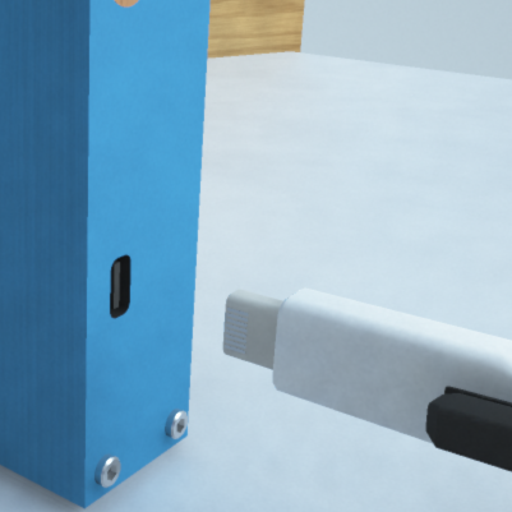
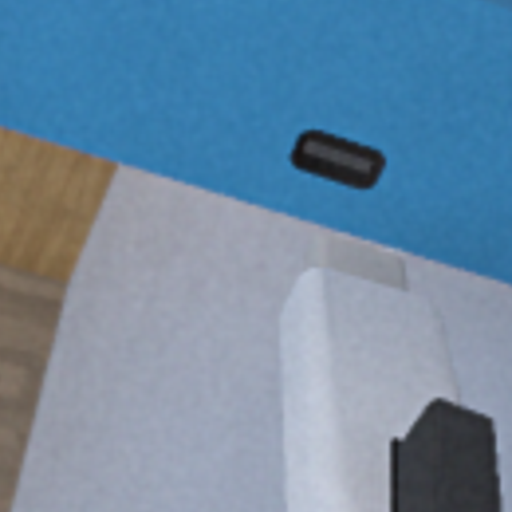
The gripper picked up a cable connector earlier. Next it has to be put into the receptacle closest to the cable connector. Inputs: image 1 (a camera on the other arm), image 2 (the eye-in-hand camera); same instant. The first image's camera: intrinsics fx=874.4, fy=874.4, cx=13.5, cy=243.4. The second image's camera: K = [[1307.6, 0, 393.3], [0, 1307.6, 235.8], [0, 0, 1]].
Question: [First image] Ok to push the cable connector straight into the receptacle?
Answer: Yes. It's lined up and straight, so push it straight in.
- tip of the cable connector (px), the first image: (231, 321)
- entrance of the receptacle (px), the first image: (120, 286)
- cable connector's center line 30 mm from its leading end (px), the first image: (434, 381)
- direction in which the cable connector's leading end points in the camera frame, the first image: [-0.73, -0.21, 0.66]
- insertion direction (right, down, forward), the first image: [-0.73, -0.21, 0.66]
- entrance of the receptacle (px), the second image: (338, 160)
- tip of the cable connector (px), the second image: (353, 262)
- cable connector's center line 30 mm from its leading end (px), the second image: (379, 461)
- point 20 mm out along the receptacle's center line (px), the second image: (350, 254)
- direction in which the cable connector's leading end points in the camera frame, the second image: [-0.10, -0.53, 0.84]
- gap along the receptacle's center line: 21.3 mm
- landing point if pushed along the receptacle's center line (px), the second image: (340, 160)
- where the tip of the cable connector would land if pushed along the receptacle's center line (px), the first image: (120, 288)
